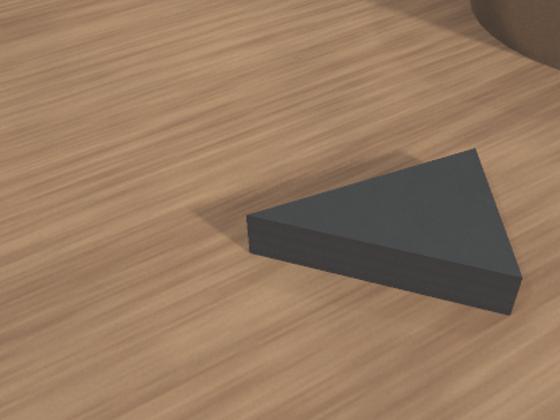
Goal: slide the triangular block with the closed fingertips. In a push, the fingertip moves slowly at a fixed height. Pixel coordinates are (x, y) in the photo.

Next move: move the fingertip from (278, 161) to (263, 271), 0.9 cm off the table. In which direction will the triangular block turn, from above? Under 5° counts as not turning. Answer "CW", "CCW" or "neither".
CCW
